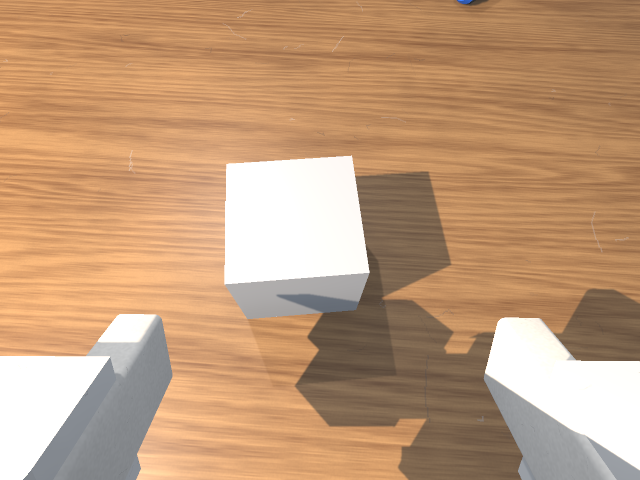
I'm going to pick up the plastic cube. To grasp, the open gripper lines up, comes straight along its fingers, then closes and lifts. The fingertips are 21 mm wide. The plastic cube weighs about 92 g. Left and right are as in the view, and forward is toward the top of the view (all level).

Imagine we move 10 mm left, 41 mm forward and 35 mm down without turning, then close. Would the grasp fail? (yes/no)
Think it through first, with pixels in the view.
Open fingertips: (190, 253) and (406, 255)
Their height above the table: 27 mm
Way in: clear.
The fingers overlap it by 27 mm from their tips.
Width at the pads: 48 mm
Once gripped, the pads press on it head-on.
Weight: about 92 g
Center of mass: (296, 242)
The pads can hold that.
Answer: no
